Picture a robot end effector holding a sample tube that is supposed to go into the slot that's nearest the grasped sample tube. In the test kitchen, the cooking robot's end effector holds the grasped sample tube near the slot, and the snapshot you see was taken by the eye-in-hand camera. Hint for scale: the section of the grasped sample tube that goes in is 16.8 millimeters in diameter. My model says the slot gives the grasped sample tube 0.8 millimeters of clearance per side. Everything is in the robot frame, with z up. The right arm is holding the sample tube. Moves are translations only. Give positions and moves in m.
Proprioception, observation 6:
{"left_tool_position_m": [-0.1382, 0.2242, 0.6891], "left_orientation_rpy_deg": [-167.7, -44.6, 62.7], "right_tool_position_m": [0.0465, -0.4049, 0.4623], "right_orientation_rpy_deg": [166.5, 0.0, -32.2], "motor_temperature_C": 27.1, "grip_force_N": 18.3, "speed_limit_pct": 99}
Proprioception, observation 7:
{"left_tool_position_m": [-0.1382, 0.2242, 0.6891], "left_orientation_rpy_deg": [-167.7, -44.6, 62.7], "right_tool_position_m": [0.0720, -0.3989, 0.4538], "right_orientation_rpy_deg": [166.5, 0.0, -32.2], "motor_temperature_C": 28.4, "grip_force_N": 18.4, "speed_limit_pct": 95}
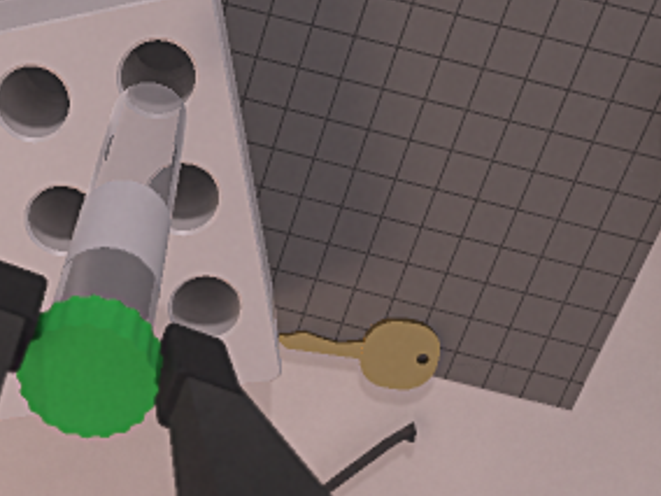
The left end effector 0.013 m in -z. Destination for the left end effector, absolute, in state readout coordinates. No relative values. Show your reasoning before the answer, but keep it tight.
Now at [-0.1382, 0.2242, 0.6891]
Move by [0.0000, 0.0000, -0.0130]
x: -0.1382 + 0.0000 = -0.1382
y: 0.2242 + 0.0000 = 0.2242
z: 0.6891 - 0.0130 = 0.6761
=> [-0.1382, 0.2242, 0.6761]
